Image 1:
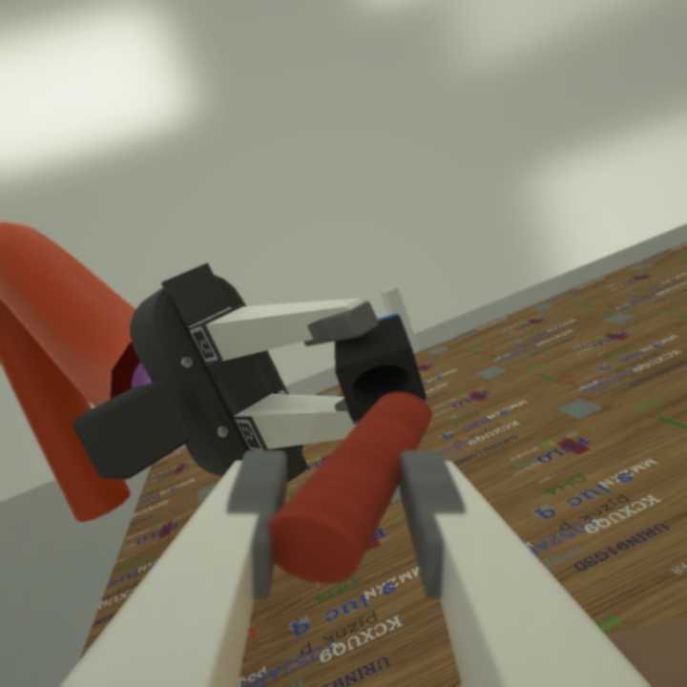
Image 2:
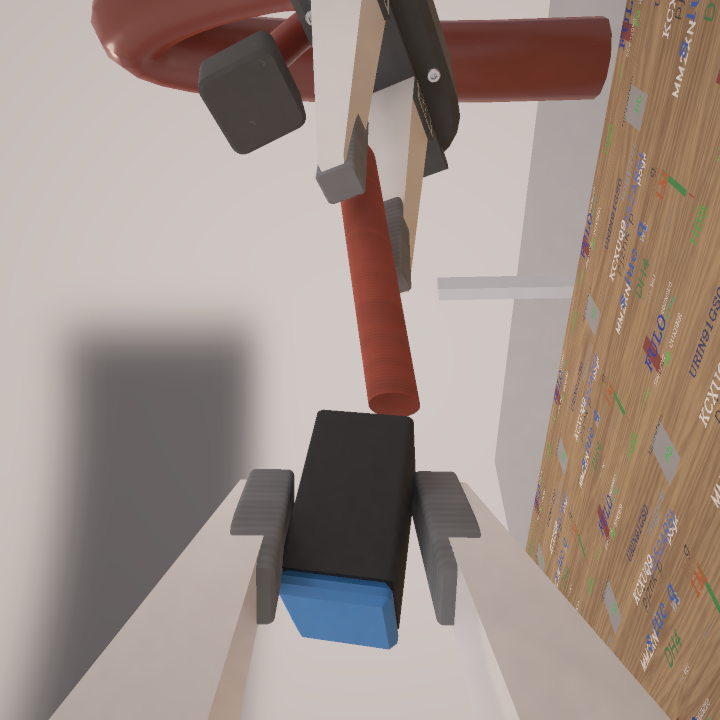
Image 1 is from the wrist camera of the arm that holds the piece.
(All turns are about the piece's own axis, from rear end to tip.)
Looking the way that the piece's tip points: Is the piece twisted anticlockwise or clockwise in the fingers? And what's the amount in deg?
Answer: 8° clockwise
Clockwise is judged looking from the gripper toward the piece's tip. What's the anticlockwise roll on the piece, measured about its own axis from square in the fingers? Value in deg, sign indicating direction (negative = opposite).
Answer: -8
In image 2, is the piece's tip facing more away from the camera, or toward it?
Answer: toward
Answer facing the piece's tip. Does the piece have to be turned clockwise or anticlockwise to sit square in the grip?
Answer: clockwise
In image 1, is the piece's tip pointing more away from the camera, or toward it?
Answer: away
